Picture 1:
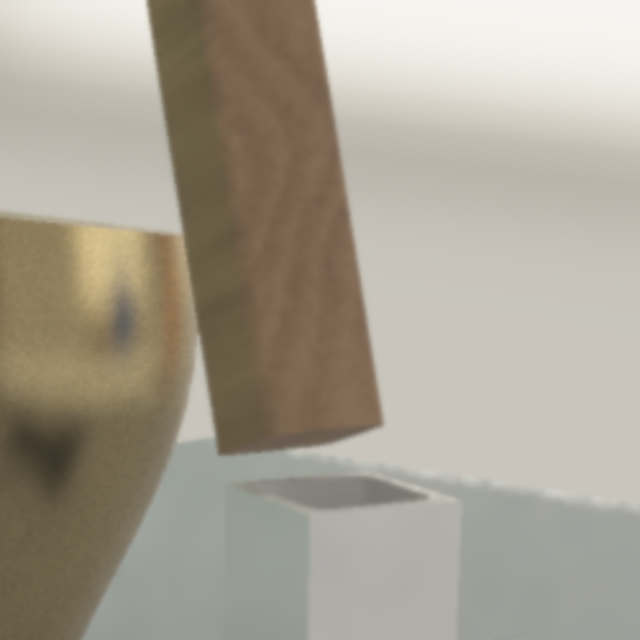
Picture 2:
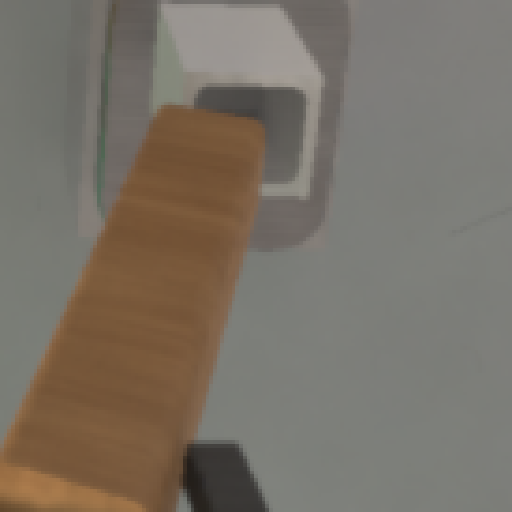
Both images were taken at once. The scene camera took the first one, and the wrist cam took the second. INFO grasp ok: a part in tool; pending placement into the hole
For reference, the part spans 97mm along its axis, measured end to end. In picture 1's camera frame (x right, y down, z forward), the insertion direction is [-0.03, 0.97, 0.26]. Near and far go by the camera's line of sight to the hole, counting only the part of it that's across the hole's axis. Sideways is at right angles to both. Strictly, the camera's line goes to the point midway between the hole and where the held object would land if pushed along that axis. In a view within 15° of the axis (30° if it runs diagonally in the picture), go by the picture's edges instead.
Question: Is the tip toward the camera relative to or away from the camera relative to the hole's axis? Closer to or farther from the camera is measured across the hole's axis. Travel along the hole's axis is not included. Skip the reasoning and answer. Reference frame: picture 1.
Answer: Away
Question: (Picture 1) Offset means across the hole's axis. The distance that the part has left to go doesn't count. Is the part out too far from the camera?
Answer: Yes
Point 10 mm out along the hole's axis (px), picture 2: (259, 161)
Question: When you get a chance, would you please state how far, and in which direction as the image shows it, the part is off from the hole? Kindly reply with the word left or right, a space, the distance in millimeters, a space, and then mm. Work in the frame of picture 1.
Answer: left 5.9 mm
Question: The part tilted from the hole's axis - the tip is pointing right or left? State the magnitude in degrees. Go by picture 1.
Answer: Right, 10°
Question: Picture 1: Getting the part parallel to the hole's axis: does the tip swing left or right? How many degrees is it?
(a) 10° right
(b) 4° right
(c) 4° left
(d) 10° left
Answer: d
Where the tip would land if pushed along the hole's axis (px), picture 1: (299, 482)
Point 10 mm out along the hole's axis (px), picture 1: (343, 419)
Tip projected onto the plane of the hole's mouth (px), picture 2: (200, 143)
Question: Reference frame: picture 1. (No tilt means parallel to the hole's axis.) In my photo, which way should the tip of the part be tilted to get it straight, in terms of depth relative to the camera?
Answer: Away from the camera
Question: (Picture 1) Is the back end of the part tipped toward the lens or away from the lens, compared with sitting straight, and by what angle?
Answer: Away from the lens, 15°
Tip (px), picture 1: (300, 440)
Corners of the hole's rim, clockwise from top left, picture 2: (196, 82), (309, 87), (297, 186), (187, 180)
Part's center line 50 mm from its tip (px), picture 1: (243, 87)
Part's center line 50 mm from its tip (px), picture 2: (149, 318)
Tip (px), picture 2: (206, 159)
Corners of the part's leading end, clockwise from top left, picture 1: (211, 457), (272, 434), (392, 423), (325, 445)
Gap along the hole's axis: 6.0 mm
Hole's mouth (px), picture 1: (341, 491)
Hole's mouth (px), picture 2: (247, 134)
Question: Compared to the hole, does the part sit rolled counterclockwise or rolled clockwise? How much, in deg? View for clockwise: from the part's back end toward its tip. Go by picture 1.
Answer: 0°
